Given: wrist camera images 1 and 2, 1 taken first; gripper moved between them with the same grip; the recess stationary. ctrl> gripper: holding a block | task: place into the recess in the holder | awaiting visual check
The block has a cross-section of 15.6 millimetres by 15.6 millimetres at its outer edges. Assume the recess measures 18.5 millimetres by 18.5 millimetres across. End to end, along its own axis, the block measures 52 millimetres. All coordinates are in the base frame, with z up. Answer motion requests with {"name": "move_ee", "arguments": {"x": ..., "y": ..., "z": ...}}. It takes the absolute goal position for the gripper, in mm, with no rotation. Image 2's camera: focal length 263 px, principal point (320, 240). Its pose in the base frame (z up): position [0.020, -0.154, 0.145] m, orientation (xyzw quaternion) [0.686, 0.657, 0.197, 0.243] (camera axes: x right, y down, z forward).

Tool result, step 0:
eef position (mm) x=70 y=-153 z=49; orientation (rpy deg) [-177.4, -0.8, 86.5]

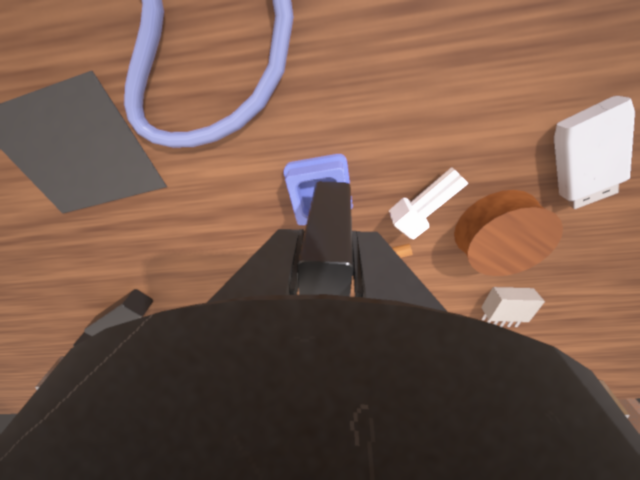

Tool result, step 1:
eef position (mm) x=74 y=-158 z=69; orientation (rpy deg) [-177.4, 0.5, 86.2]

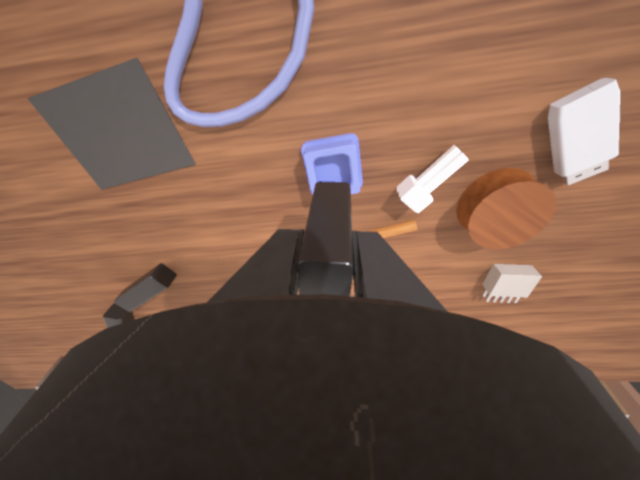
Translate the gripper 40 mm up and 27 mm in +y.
{"name": "move_ee", "arguments": {"x": 74, "y": -131, "z": 109}}
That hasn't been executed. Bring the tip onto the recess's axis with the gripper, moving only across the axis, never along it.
{"name": "move_ee", "arguments": {"x": 74, "y": -158, "z": 69}}
